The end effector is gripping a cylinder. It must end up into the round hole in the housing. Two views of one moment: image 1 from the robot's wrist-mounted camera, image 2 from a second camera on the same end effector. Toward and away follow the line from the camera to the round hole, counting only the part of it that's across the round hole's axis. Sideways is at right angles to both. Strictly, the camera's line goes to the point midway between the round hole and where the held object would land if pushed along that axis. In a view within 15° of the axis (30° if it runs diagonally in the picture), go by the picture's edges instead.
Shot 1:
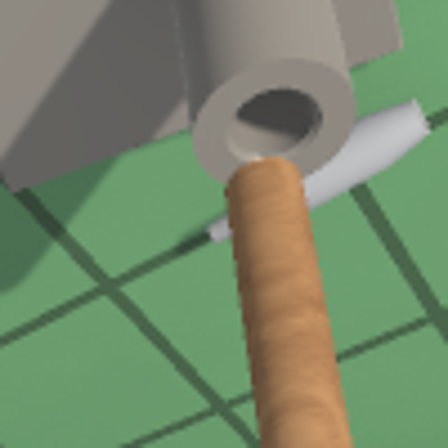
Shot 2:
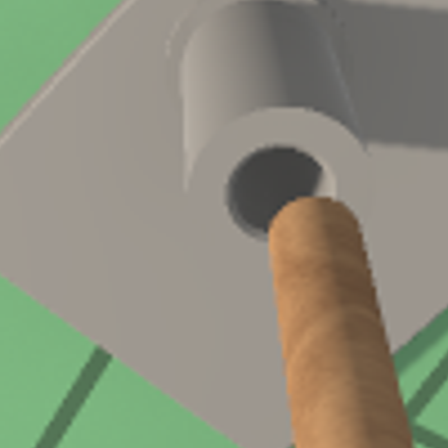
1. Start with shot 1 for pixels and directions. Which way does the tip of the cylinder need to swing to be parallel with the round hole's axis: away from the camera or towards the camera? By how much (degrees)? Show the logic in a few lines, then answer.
If it were straight, the cylinder would be seen about 44° from end-on
It's seen about 43° from end-on
Its tail end leans 44 - 43 = 1° towards the camera, so its tip points away from the camera
Answer: towards, 1°
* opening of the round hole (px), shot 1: x=273, y=127
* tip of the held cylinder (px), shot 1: x=263, y=187
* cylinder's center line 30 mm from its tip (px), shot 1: x=296, y=385
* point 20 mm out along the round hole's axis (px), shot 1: x=297, y=251
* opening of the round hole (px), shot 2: x=281, y=194
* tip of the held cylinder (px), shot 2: x=314, y=237
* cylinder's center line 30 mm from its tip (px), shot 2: x=350, y=425
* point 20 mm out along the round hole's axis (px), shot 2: x=300, y=294
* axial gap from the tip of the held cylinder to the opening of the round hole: 7.7 mm
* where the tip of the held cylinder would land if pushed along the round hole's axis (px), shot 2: x=306, y=201
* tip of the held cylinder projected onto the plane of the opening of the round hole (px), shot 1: x=255, y=141
